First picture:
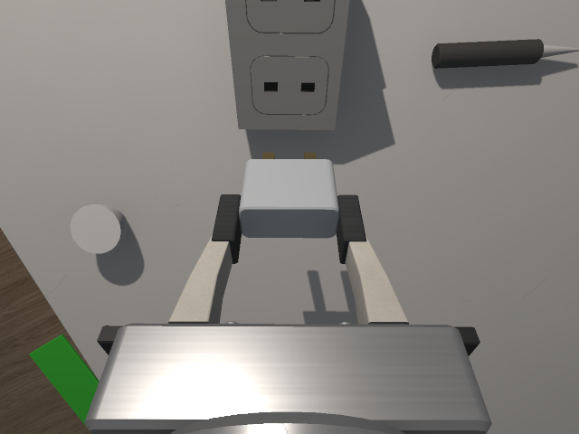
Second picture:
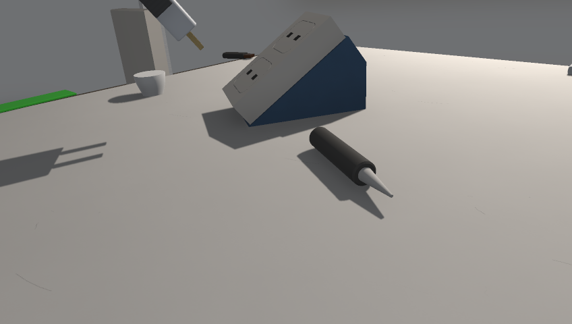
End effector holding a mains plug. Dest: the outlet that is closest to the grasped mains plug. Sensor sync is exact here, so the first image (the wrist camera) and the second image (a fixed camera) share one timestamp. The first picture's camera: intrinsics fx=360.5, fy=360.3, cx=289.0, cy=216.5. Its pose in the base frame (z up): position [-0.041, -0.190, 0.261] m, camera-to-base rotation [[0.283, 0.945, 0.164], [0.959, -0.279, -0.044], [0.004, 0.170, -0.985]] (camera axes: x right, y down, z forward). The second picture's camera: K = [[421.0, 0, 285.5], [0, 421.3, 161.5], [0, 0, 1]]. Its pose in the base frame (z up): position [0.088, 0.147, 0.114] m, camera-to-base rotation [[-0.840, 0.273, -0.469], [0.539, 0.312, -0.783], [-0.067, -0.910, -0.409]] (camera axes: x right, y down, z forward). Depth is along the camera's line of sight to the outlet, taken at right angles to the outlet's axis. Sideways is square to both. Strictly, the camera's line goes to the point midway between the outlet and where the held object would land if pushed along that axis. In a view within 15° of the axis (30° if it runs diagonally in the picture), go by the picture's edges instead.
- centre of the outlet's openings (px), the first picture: (289, 87)
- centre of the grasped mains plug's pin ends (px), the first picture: (289, 154)
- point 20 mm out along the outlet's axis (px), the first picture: (289, 103)
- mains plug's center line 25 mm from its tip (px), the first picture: (289, 184)
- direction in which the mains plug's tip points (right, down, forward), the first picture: [0.00, -0.71, 0.70]
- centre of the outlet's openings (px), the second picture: (251, 74)
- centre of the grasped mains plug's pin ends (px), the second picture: (200, 46)
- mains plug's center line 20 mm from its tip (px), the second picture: (182, 27)
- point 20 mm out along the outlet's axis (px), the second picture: (236, 57)
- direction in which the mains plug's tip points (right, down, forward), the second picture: [0.61, 0.64, 0.46]
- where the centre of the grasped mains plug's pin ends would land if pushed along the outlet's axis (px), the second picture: (238, 87)
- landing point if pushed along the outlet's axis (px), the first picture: (289, 111)
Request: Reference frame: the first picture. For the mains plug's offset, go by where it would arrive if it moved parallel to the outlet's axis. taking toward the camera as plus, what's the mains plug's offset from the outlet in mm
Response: -16.2 mm
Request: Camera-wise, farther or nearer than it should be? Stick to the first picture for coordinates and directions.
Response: Farther
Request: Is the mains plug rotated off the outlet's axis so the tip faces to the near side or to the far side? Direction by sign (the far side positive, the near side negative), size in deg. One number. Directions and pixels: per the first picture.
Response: 0
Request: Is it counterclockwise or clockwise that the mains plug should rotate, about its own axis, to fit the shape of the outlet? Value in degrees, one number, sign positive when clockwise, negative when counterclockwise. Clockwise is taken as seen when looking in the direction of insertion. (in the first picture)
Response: 0
